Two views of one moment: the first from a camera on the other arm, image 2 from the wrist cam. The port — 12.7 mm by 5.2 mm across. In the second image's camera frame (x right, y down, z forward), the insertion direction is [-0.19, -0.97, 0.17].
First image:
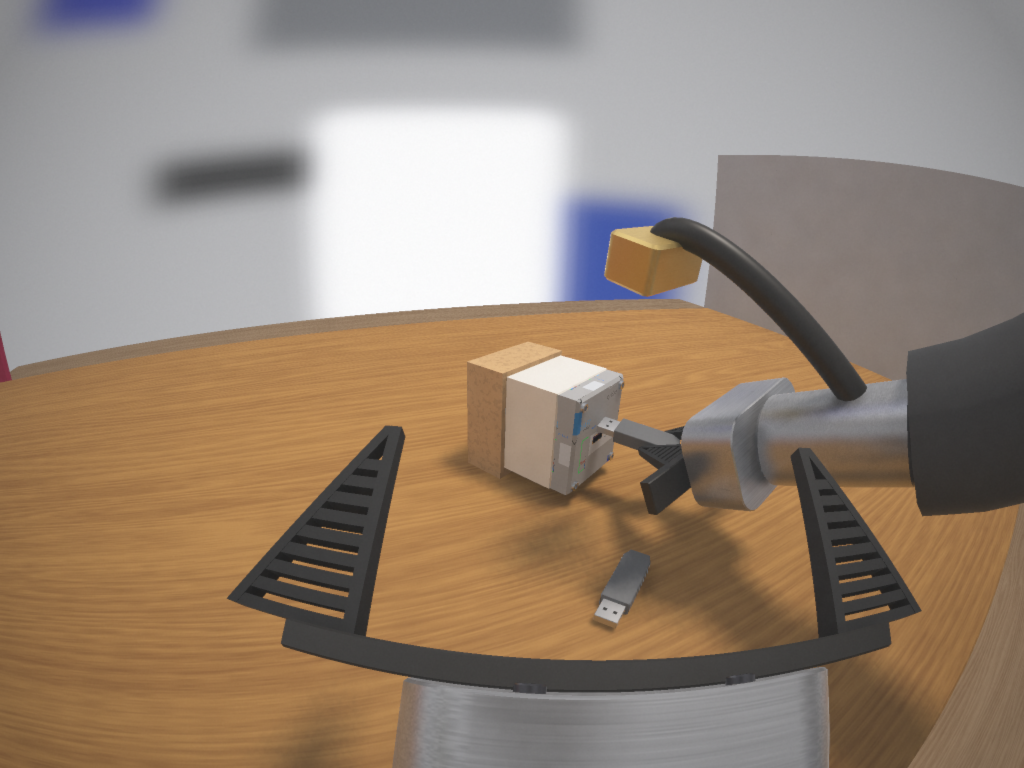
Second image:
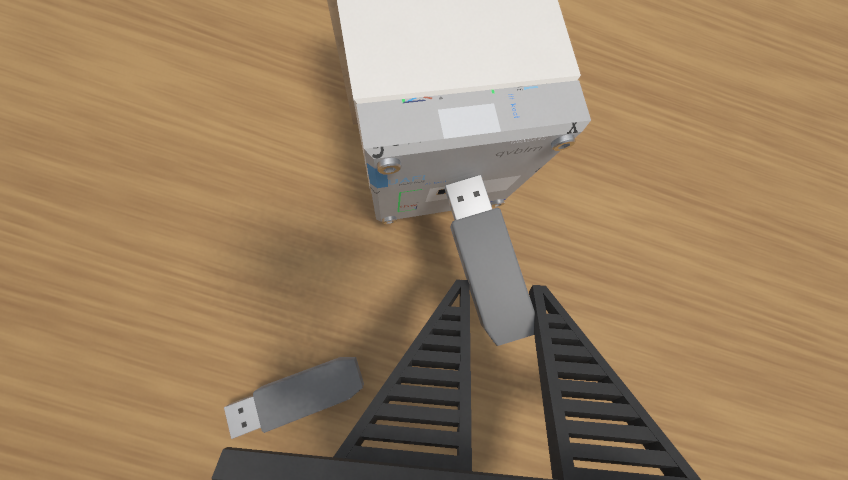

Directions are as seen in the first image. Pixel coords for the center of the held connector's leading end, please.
(600,423)

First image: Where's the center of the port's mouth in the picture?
(597,437)

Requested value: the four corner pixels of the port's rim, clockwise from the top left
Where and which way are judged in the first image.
(593,437), (602,430), (601,437), (592,444)

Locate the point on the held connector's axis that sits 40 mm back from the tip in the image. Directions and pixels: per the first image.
(659,443)

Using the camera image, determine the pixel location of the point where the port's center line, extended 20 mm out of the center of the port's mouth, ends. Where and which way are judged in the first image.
(624,447)

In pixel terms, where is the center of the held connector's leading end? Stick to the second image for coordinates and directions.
(462,181)

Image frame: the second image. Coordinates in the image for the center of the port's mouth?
(455,189)

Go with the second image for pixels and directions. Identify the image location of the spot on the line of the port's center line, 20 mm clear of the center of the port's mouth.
(467,244)

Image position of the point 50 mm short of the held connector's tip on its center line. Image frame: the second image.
(511,333)

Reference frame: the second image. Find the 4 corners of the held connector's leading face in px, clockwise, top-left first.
(444,184), (481,174), (479,178), (444,188)

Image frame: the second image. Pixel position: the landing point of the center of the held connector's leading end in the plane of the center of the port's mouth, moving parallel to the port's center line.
(461,179)

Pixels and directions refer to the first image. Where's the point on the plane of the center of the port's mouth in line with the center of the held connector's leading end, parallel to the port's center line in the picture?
(599,423)

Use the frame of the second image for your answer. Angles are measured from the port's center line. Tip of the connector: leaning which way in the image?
Left

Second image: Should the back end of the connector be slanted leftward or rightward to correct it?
It should be slanted leftward.

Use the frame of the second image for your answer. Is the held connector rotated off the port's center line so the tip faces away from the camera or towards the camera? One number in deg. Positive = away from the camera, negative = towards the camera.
-4

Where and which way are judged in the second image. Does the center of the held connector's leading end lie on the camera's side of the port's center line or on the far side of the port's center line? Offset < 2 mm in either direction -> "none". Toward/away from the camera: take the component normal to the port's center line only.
Camera's side

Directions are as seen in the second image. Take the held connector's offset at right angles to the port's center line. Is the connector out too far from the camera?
No
